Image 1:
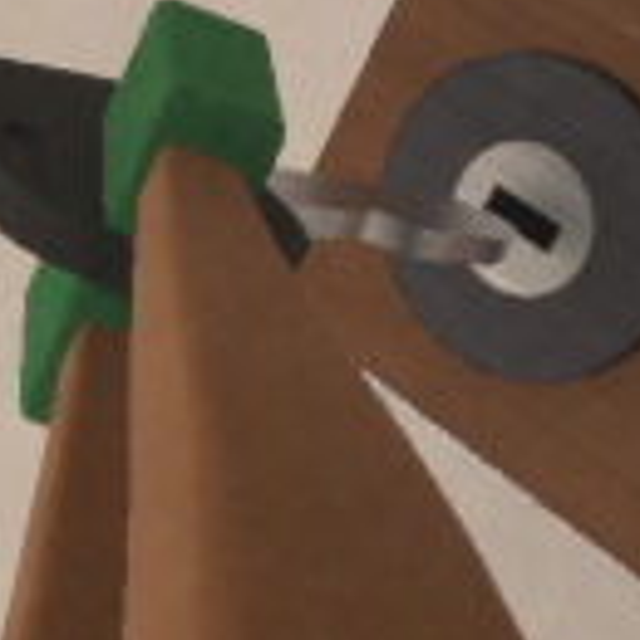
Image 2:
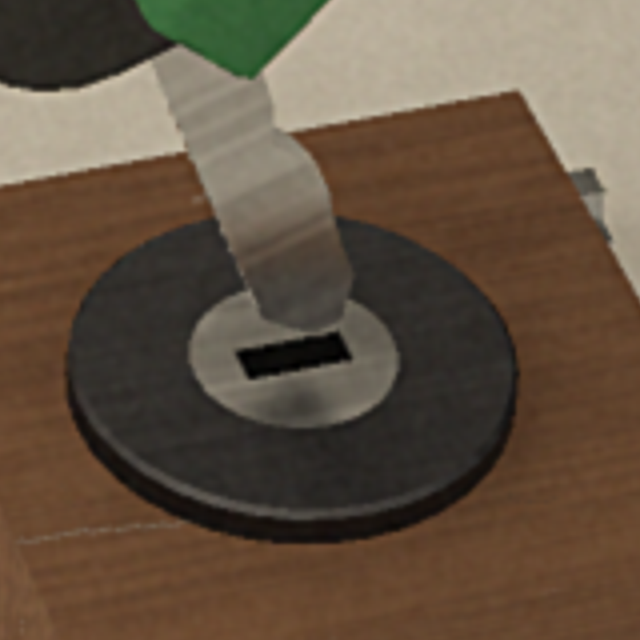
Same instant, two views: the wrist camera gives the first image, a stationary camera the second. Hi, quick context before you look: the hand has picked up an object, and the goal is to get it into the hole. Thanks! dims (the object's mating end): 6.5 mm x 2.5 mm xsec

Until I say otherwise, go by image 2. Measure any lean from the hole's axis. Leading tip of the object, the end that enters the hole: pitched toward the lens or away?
Away

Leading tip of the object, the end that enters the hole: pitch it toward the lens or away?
Toward the lens

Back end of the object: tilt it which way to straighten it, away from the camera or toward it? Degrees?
Away from the camera, 8°

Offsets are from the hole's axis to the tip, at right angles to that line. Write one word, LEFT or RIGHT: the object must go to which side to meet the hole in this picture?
LEFT

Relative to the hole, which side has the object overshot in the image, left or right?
Right

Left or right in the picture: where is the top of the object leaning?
Left
